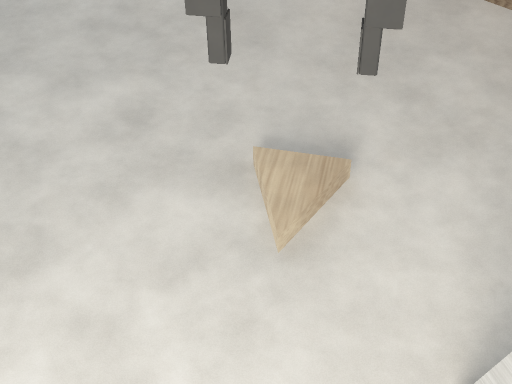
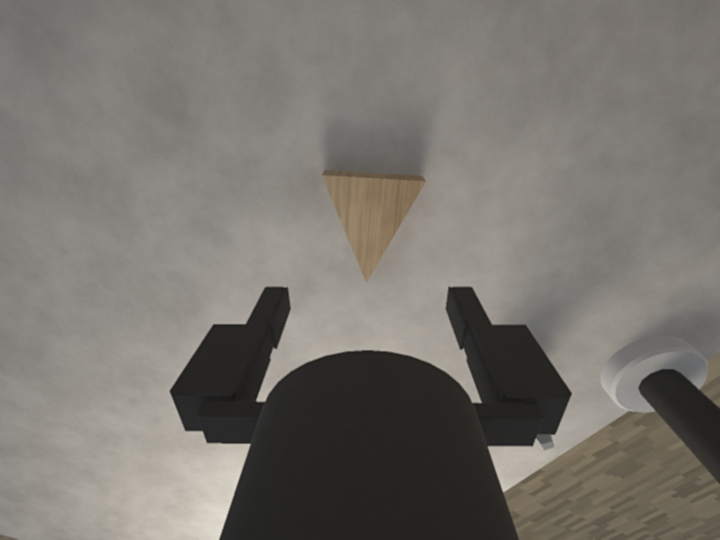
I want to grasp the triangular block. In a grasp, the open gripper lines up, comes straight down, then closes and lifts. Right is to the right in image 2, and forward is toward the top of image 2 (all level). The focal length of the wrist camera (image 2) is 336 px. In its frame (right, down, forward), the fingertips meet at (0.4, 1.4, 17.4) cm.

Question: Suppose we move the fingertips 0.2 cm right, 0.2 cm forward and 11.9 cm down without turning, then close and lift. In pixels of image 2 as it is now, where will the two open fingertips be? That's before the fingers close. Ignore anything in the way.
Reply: (321, 216) and (419, 216)

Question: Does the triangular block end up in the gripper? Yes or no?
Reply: Yes
